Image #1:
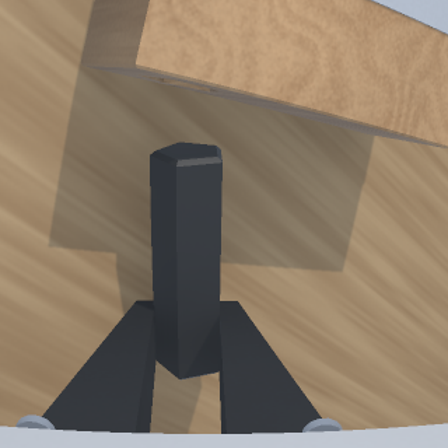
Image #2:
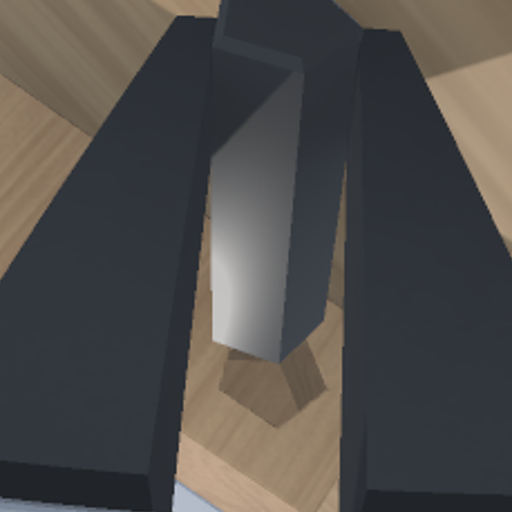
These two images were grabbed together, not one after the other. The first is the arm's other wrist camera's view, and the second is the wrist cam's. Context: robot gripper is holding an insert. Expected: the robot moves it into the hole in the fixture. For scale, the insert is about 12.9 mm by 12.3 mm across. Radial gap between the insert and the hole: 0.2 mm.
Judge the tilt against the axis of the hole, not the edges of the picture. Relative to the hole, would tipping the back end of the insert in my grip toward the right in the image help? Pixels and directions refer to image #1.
No
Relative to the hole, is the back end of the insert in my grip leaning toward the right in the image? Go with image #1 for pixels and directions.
Yes
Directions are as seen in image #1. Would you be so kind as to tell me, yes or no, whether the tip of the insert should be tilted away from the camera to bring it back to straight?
Yes
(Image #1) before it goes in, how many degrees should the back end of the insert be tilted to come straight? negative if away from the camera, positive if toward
+14°
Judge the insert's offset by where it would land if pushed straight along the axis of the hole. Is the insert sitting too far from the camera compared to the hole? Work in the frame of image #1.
Yes
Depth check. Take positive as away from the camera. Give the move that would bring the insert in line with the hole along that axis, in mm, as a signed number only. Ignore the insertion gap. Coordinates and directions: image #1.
-2.2
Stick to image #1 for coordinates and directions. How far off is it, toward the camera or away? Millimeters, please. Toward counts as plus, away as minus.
-2.2 mm
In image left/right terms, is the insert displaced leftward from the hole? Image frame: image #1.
No
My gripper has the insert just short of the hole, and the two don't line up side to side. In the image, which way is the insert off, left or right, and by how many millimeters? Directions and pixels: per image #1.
Right, 3.8 mm
